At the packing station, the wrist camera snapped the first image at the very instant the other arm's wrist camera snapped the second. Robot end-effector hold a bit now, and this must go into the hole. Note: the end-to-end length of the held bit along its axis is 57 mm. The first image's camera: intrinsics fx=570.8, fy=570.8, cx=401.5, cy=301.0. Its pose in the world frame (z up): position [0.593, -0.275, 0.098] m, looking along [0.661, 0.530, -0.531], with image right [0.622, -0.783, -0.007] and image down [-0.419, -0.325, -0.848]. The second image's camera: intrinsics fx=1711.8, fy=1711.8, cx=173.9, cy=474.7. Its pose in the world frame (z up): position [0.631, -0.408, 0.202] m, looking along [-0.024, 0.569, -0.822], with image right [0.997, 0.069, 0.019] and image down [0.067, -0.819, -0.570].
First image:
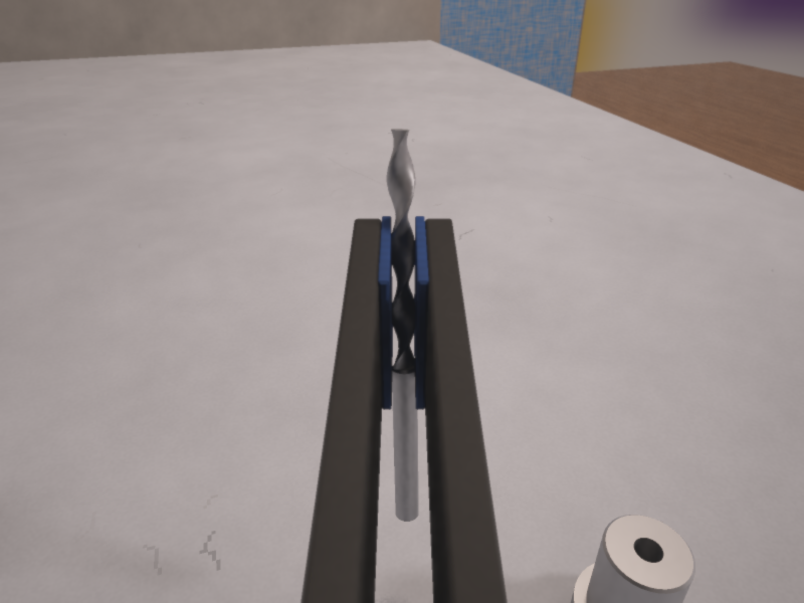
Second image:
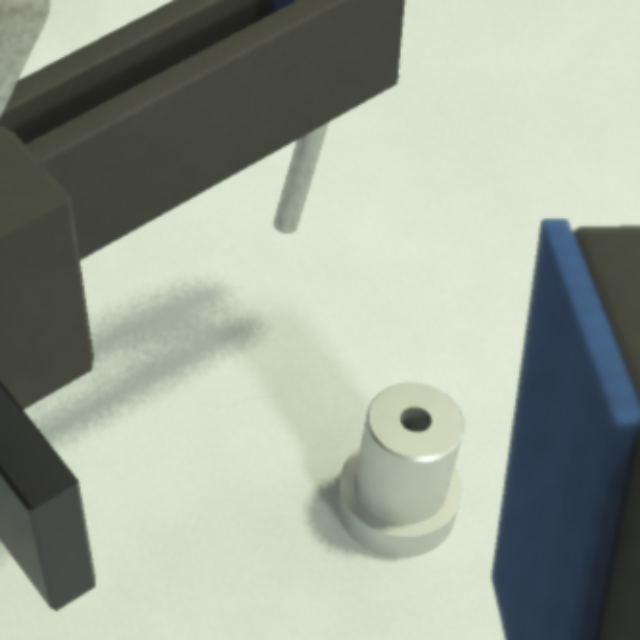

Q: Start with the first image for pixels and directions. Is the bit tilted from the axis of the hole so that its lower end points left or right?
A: right
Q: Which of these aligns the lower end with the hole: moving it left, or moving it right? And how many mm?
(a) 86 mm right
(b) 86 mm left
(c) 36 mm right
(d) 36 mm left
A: c
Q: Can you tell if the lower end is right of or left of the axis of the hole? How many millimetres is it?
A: left, 36 mm
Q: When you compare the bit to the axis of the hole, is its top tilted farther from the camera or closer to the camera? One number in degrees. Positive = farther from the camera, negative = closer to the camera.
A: 11
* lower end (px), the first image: (407, 515)
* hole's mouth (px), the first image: (648, 549)
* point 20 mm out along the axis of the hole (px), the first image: (682, 455)
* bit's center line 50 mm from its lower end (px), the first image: (401, 191)
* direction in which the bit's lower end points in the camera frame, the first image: [0.02, 0.94, 0.35]
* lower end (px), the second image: (284, 227)
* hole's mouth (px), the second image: (415, 419)
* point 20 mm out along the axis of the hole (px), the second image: (437, 322)
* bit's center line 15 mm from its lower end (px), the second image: (309, 142)
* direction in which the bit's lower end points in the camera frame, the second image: [-0.18, 0.66, 0.73]
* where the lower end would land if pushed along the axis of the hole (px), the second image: (283, 235)
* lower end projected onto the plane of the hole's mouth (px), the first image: (407, 522)
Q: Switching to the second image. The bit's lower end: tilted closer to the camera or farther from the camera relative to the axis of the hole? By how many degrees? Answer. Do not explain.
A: closer, 9°
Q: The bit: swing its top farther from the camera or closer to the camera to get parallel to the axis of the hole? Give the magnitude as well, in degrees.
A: closer, 9°
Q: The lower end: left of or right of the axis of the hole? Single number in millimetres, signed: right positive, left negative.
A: -22
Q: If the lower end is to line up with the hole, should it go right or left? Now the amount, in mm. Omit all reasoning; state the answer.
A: right, 22 mm
